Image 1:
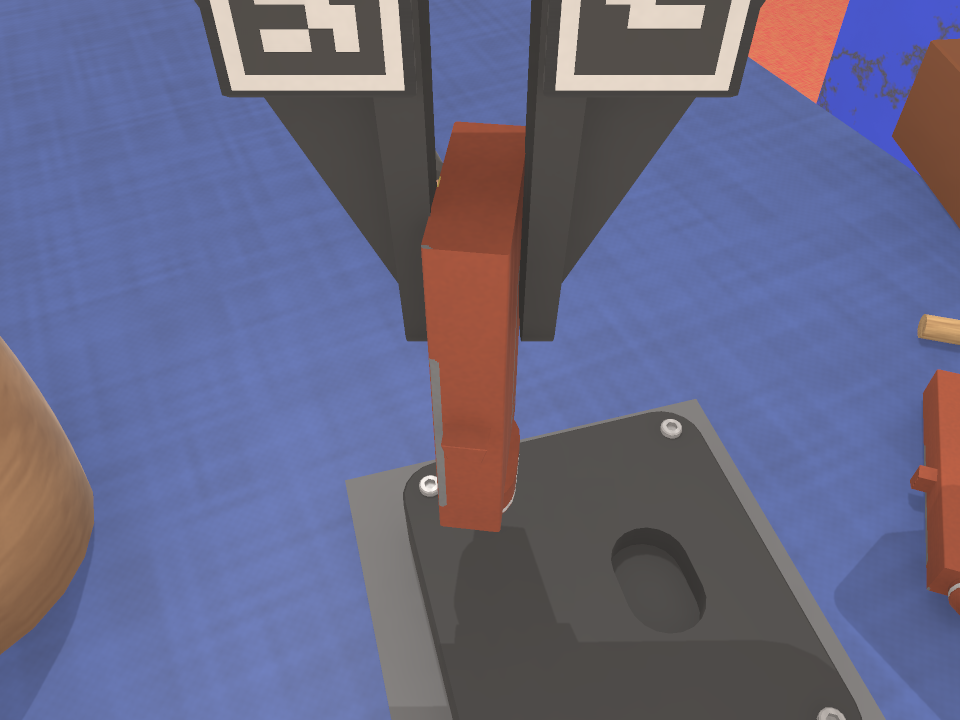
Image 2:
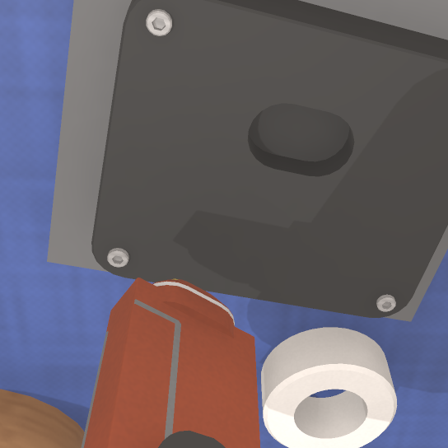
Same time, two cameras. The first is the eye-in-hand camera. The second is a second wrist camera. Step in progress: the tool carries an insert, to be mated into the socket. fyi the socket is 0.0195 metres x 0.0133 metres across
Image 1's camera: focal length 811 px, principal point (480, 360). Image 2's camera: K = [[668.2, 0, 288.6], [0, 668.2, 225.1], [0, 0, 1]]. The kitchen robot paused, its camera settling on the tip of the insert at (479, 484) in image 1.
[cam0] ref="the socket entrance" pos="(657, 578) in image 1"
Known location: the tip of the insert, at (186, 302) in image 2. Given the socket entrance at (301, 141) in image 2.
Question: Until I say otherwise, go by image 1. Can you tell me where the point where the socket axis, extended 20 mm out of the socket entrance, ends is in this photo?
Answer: (677, 514)
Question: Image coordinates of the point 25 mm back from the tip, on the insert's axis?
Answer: (479, 381)
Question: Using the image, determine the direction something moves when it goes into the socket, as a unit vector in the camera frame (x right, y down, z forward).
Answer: [0.01, 0.67, 0.74]
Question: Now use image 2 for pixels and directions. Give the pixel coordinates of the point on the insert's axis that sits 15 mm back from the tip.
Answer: (181, 364)
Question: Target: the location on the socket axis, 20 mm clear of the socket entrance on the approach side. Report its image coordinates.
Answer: (313, 200)
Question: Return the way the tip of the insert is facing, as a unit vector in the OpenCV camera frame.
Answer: [-0.08, -0.55, 0.83]
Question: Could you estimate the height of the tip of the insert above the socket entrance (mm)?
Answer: 17.6
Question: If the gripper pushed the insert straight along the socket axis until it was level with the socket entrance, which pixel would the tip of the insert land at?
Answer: (190, 243)
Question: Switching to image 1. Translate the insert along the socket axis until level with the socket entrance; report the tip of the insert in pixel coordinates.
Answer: (481, 540)
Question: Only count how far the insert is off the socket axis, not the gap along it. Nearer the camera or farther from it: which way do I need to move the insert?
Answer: Nearer the camera.
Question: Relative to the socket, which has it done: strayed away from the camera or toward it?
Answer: away
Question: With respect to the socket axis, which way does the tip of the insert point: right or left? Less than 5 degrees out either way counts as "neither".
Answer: neither
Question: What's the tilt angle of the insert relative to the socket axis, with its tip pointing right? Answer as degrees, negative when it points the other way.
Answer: -1
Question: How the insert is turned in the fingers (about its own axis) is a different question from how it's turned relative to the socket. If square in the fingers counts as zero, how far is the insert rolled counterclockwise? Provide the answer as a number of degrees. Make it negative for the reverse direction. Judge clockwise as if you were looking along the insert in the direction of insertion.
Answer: -7
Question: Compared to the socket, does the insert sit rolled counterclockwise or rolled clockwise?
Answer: Clockwise
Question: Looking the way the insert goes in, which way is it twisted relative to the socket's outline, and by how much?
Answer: Clockwise, 22°
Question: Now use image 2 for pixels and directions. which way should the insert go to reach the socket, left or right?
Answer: right
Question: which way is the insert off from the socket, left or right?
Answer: left
